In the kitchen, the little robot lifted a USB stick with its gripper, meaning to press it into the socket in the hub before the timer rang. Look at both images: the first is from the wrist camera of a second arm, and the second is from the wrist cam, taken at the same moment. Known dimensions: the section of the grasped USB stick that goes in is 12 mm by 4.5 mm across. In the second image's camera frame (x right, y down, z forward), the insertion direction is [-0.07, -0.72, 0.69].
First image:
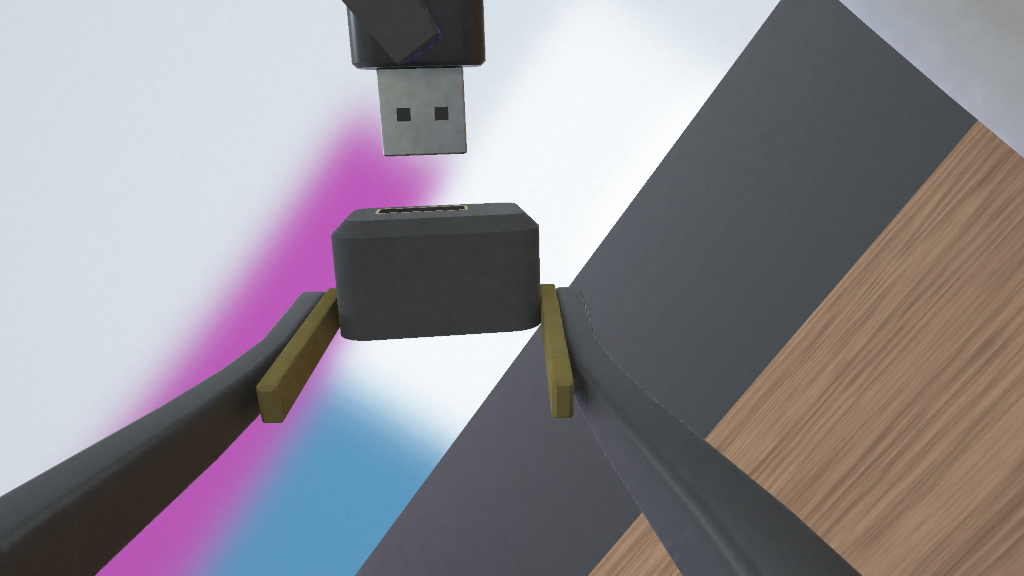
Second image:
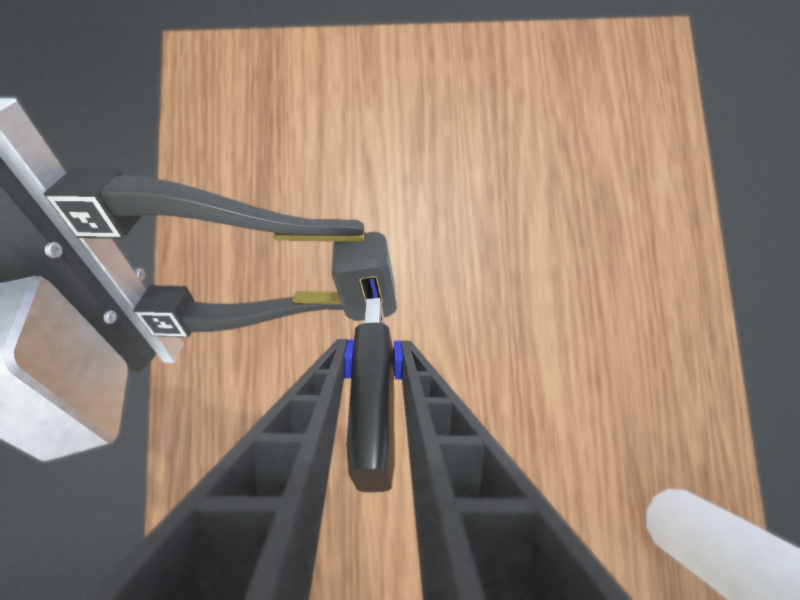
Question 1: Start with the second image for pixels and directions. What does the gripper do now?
Swing the USB stick's rear end 3 deg to the right, pivoting on its tip. Shift the USB stick 1 mm to the left and 1 mm nearer to the camera. Then push it straight in.
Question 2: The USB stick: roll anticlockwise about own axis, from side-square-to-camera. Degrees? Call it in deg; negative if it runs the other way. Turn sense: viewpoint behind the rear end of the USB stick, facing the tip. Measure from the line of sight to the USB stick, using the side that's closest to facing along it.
9
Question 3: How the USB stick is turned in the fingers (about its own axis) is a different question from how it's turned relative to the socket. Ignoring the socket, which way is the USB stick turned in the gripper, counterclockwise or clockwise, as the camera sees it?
It's turned counterclockwise in the gripper.
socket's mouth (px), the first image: (422, 209)
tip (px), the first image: (425, 153)
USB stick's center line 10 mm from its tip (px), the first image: (421, 82)
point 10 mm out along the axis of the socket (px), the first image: (417, 140)
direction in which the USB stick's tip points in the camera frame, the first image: [0.03, 0.96, 0.29]
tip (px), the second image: (375, 310)
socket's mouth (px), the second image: (371, 291)
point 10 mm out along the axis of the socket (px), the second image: (372, 313)
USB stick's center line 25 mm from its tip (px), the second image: (373, 377)
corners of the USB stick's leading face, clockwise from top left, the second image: (365, 298), (380, 297), (385, 321), (371, 323)
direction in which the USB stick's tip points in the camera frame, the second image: [-0.01, -0.72, 0.69]
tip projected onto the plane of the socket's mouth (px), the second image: (375, 292)
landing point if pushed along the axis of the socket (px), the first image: (429, 208)
